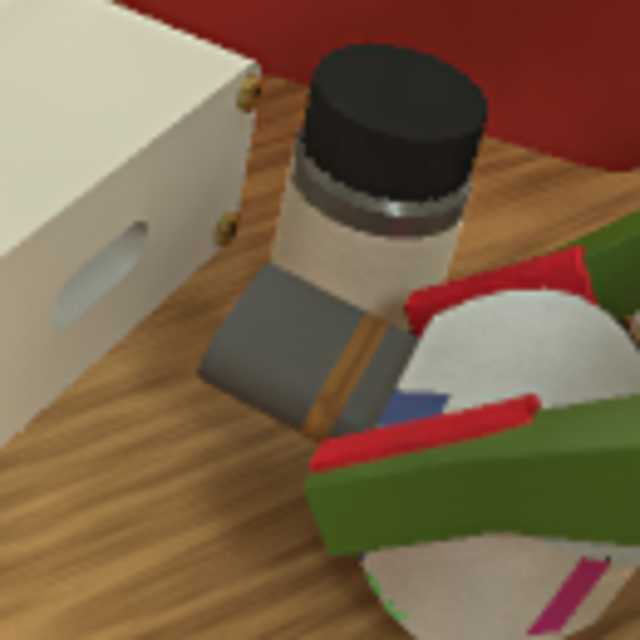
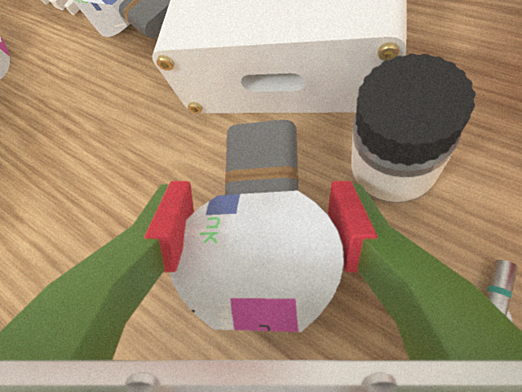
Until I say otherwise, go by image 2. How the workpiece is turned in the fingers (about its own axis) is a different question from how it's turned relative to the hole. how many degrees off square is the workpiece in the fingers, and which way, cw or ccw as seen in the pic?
12.8° ccw
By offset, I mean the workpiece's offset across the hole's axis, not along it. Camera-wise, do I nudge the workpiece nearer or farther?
farther
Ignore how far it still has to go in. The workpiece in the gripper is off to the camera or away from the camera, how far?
To the camera, 4.1 mm.
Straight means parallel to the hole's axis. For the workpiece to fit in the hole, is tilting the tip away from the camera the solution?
Yes
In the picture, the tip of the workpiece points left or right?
left
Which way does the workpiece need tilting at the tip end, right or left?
Right
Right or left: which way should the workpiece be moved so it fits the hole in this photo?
right
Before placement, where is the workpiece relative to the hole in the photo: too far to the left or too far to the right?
It's too far to the left.
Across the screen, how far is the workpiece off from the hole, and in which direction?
1.4 mm to the left
